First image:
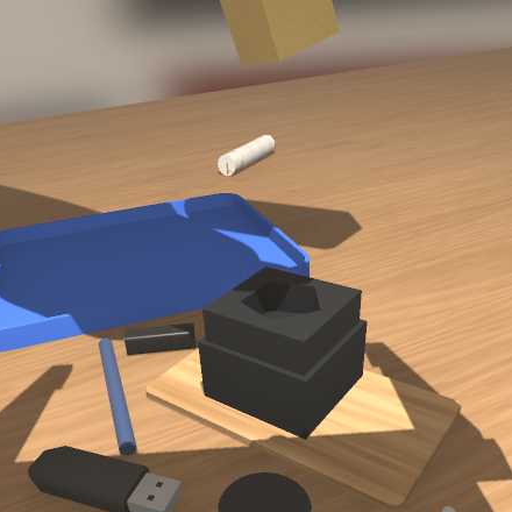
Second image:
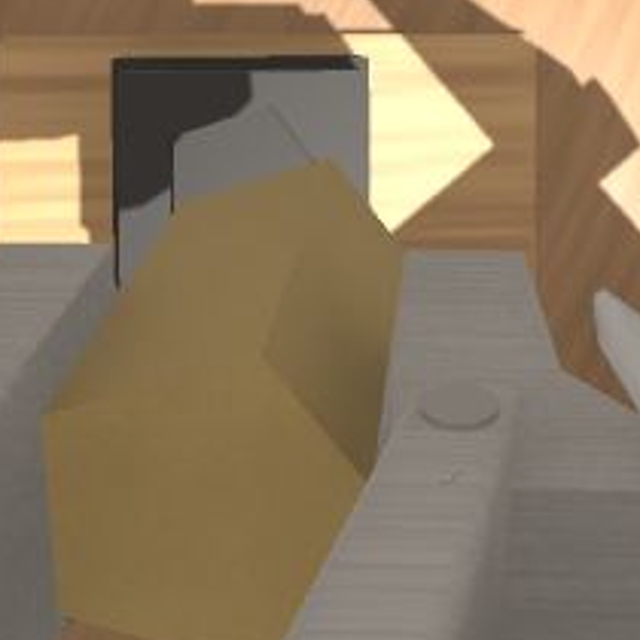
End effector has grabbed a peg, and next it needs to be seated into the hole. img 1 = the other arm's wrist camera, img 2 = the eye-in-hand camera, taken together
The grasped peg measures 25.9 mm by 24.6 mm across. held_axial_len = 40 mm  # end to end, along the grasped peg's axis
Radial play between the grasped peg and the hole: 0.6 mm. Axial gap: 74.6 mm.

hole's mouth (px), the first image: (282, 299)
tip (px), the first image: (292, 45)
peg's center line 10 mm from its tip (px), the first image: (279, 1)
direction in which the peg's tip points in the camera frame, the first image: [0.36, 0.74, 0.57]
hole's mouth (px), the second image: (244, 189)
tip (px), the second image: (292, 277)
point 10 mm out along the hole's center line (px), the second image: (245, 197)
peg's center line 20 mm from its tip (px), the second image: (257, 375)
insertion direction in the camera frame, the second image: [-0.20, -0.04, 0.98]
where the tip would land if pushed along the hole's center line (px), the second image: (271, 188)
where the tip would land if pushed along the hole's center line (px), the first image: (293, 302)

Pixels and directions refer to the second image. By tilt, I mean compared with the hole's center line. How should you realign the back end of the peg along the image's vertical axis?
Tilt it up

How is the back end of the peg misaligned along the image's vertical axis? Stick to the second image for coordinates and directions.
Tilted down

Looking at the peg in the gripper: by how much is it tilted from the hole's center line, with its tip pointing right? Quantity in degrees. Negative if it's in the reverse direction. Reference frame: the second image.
11.2

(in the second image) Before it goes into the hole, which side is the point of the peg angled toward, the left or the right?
It's angled toward the right.

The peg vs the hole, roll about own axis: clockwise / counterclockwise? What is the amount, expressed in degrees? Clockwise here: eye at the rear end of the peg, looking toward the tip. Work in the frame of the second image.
0.0°

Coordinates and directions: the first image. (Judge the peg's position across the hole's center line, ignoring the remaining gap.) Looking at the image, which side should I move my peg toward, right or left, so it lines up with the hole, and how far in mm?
Left, 3.5 mm

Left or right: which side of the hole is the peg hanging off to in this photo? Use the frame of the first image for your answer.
right
